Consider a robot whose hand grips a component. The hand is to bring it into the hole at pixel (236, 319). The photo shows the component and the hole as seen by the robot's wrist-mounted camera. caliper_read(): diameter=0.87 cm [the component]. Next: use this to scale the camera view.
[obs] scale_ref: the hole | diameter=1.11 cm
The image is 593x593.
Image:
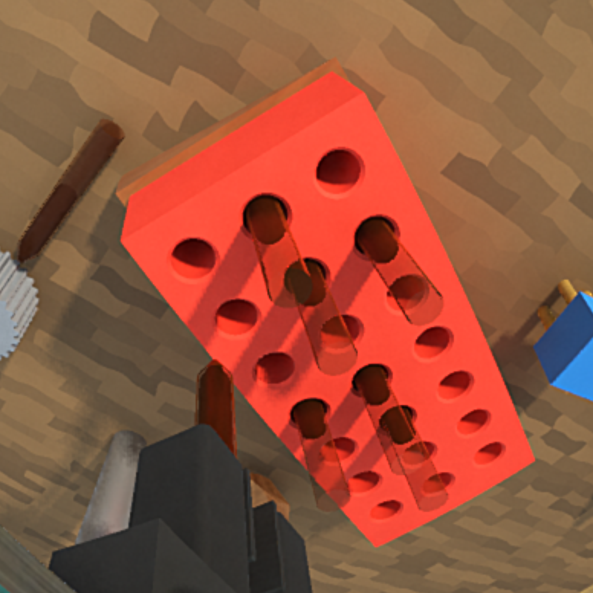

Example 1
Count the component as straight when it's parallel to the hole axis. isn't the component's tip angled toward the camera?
no
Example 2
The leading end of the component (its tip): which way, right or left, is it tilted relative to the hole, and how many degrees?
Right, 3°
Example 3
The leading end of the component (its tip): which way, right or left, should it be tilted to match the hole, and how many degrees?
Left, 3°
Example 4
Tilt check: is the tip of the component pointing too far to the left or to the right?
right
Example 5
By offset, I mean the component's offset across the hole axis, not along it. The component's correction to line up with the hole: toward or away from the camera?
Toward
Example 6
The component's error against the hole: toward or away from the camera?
Away
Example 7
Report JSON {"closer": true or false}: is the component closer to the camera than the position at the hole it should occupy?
{"closer": false}
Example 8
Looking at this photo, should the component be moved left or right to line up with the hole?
It should be moved right.
